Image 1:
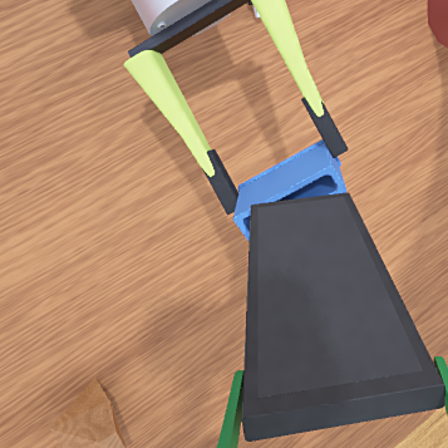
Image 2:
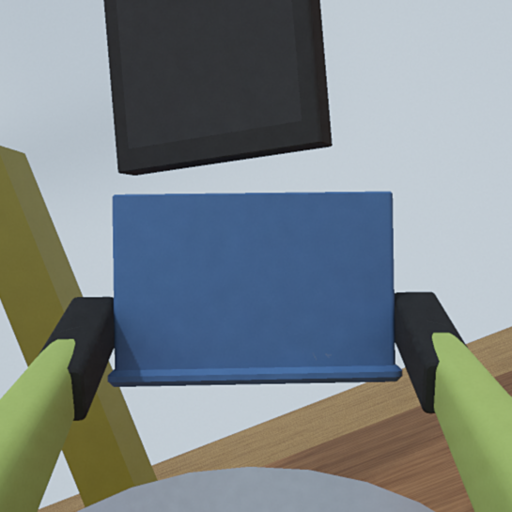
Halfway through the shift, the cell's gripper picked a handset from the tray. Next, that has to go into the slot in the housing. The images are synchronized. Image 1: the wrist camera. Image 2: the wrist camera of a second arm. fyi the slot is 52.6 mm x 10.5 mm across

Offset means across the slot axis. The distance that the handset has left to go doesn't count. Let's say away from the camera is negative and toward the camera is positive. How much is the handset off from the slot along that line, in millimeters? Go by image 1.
+3.8 mm

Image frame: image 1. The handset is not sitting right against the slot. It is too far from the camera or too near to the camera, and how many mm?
Too near to the camera, by 3.8 mm.

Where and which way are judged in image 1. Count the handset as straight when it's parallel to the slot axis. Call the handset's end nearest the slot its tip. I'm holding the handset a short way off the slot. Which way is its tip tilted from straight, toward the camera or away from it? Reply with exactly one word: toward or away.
away

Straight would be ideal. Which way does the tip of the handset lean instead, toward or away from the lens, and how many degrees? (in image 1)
Away from the lens, 1.9°

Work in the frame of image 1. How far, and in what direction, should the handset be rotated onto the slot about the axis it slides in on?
24.3 degrees counterclockwise

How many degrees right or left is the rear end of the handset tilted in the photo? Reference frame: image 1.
3.4° right.
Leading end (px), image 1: (301, 205)
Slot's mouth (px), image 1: (289, 205)
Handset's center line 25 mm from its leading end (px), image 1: (306, 228)
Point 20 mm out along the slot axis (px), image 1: (290, 224)
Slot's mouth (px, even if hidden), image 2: (253, 196)
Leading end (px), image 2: (221, 160)
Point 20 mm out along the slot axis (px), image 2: (252, 106)
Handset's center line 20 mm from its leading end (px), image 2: (213, 69)
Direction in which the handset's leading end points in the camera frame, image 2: [0.08, 1.00, 0.00]
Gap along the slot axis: 8.1 mm
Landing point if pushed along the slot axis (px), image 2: (221, 196)
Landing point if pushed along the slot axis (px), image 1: (300, 198)

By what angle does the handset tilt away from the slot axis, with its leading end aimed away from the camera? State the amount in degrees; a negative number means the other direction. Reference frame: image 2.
0.0

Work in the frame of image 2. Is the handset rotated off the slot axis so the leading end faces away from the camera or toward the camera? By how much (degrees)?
0.0°
